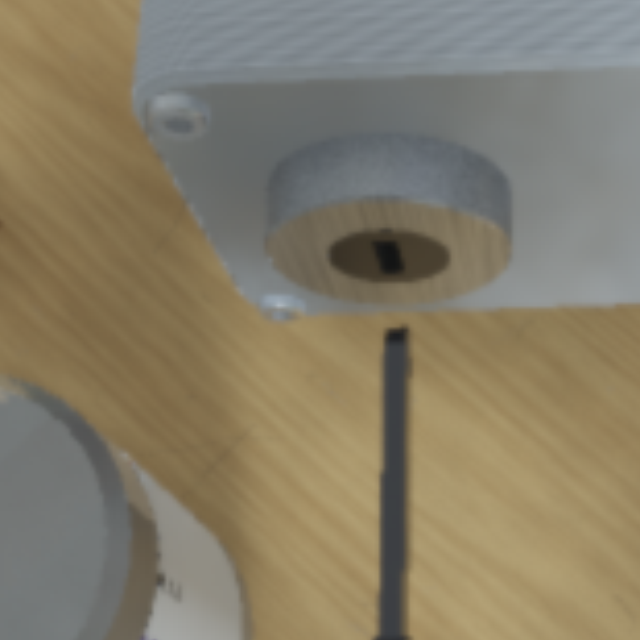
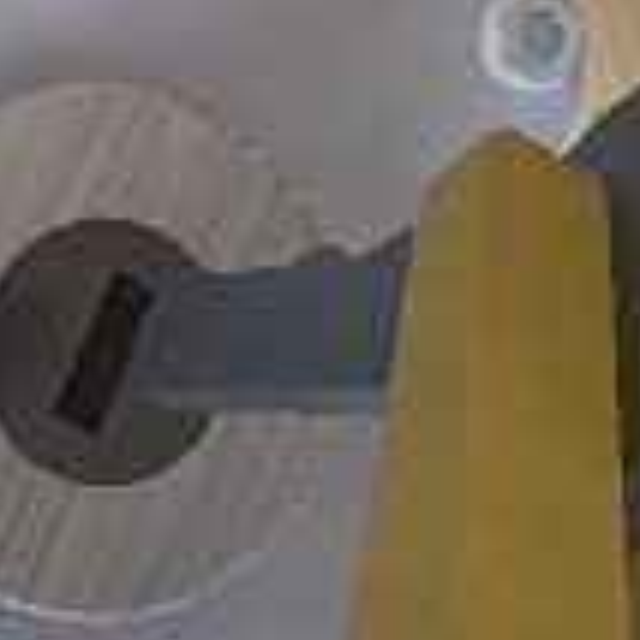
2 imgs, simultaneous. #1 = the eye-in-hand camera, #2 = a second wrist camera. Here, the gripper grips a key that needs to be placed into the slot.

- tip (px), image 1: (398, 331)
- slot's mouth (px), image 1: (389, 257)
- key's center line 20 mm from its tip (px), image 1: (396, 506)
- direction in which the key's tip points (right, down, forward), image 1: [-0.02, -0.93, 0.36]
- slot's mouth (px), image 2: (106, 352)
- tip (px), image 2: (165, 328)
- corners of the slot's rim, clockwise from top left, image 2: (115, 268), (160, 291), (96, 436), (50, 414)
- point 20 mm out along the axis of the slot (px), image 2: (280, 347)
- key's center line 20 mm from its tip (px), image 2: (354, 320)
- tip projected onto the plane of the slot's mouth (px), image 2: (93, 331)
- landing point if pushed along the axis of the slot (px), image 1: (399, 259)
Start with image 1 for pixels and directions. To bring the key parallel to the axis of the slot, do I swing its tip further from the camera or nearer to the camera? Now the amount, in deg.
0°
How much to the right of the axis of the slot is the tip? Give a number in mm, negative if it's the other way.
+1
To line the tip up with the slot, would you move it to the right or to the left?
left
